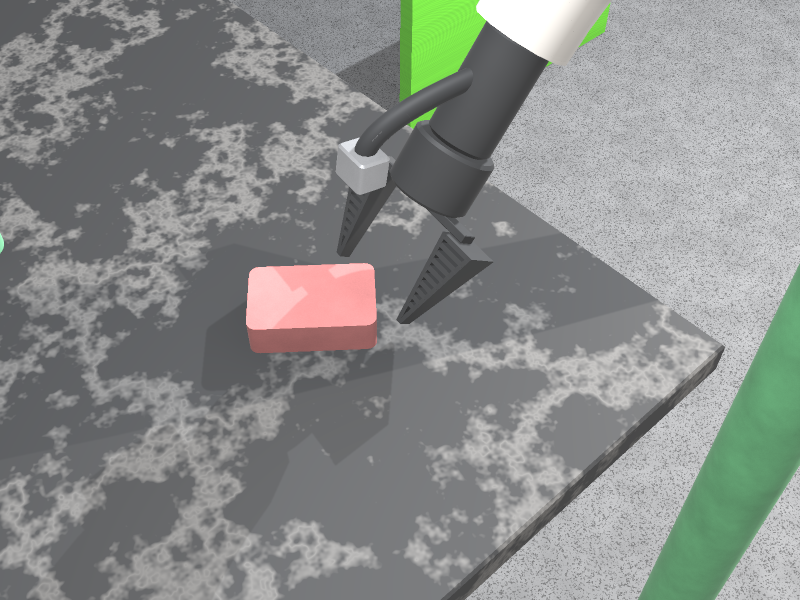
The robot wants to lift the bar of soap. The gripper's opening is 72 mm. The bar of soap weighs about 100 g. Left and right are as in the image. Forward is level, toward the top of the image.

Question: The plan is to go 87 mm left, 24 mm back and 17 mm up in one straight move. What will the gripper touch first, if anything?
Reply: The bar of soap
